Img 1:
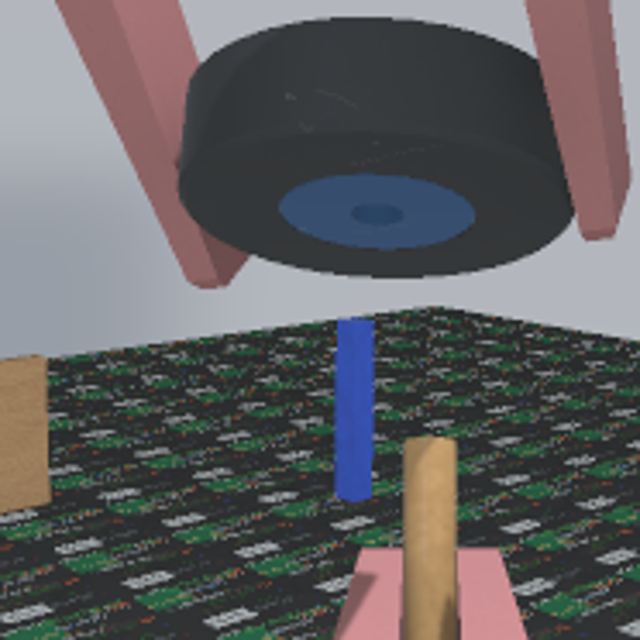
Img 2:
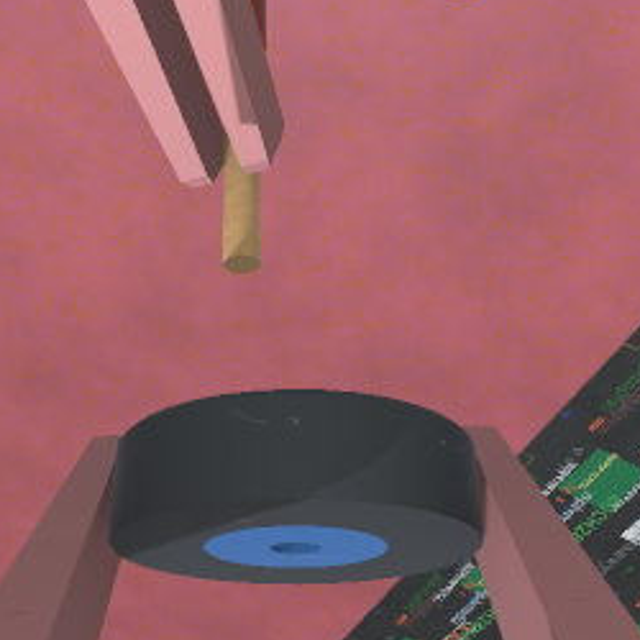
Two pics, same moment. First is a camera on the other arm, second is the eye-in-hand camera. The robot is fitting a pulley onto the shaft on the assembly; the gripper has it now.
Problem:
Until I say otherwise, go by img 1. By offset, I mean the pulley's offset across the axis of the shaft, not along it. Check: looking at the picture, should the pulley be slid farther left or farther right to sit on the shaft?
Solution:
Farther right
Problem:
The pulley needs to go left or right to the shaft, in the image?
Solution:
Right
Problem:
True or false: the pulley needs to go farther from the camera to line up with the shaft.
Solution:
False
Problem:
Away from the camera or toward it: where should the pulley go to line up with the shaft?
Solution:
Toward it
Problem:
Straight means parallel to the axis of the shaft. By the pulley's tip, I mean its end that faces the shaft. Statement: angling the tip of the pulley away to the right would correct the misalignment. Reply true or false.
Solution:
true
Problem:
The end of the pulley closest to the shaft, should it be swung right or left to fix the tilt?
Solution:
It should be swung right.
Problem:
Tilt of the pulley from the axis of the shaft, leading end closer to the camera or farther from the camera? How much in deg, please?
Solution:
1° closer
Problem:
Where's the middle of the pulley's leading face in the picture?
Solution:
[377, 214]
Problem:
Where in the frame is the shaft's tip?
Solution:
[430, 442]
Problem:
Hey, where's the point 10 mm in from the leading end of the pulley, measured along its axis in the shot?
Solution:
[381, 126]
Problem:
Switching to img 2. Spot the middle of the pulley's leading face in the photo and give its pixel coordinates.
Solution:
[295, 450]
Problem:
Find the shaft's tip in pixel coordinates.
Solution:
[241, 264]
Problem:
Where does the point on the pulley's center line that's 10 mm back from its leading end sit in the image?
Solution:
[295, 538]
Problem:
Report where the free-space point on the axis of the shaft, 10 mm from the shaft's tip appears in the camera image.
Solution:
[241, 336]
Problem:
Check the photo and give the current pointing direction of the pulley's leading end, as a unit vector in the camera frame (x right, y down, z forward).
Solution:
[0.00, -0.88, 0.48]
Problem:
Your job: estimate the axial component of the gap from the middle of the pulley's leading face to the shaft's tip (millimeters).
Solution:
24.3
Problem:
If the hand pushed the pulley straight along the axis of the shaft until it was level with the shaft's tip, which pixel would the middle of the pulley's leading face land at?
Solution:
[290, 266]
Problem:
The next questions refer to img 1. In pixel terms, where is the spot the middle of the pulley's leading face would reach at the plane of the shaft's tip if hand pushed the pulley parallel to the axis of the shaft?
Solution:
[374, 448]
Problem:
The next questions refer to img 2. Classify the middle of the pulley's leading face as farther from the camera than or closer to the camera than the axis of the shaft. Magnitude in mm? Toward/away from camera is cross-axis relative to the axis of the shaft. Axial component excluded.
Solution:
0.7 mm farther
